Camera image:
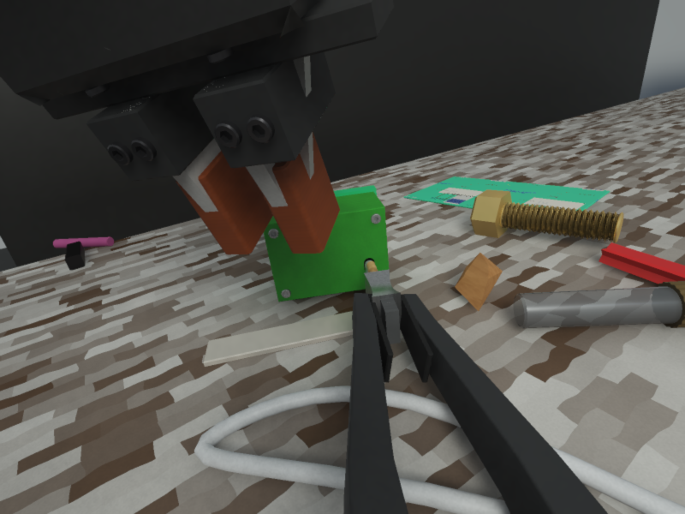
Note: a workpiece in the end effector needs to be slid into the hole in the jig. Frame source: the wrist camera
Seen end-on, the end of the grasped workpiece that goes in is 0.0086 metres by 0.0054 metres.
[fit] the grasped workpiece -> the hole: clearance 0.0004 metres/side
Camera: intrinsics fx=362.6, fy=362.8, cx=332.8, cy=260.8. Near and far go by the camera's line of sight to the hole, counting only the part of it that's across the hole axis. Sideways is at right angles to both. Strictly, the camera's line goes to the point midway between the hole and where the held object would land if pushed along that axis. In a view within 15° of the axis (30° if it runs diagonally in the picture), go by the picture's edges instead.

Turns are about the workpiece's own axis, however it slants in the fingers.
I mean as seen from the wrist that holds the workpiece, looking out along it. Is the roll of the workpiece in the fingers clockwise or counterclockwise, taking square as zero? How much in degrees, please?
Counterclockwise, 10°
